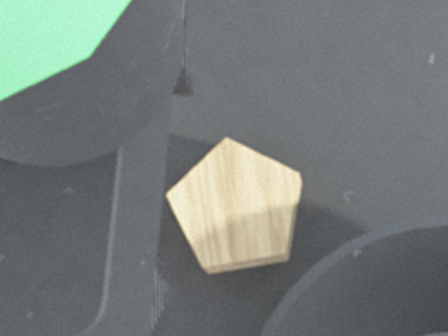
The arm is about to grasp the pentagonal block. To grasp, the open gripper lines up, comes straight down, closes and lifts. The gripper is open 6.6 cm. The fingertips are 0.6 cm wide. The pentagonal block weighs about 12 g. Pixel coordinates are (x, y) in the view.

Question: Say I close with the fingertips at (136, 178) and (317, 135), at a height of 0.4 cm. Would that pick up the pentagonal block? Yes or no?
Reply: No
